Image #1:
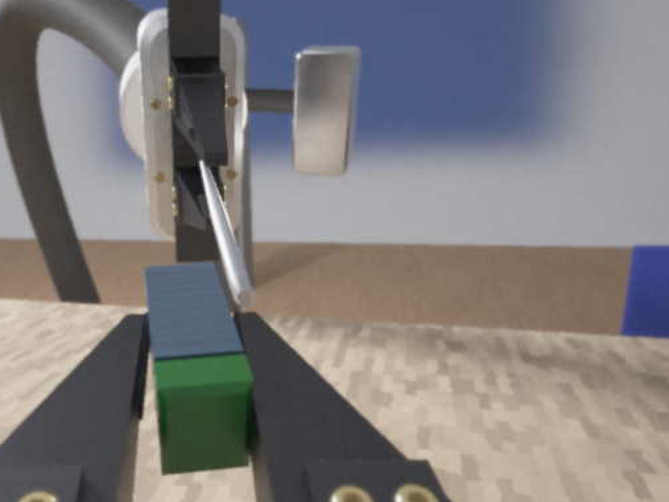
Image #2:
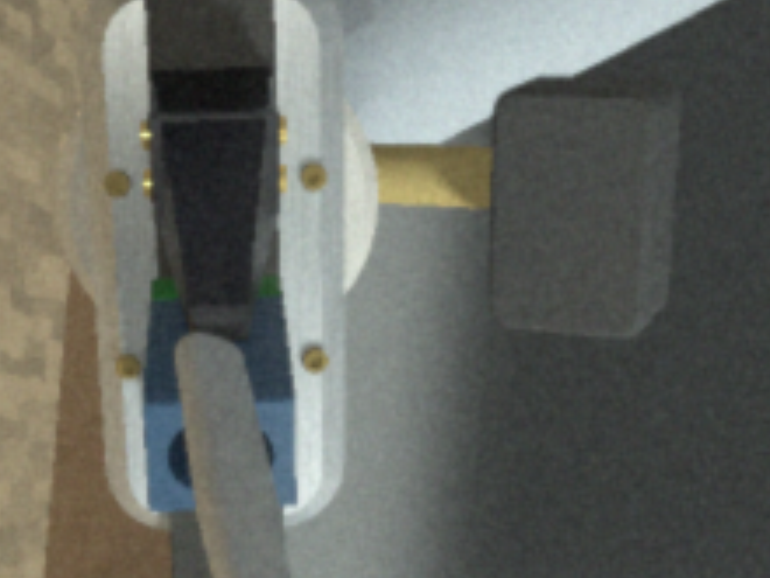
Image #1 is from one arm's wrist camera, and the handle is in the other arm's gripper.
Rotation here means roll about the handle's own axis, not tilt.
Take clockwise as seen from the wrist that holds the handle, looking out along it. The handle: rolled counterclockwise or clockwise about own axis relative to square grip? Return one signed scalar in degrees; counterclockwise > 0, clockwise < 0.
-19.1
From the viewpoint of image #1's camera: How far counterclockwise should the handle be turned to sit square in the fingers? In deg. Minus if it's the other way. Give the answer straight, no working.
-19.1
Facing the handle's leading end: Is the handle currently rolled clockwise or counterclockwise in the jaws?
Counterclockwise
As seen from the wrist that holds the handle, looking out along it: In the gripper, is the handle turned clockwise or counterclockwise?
Clockwise
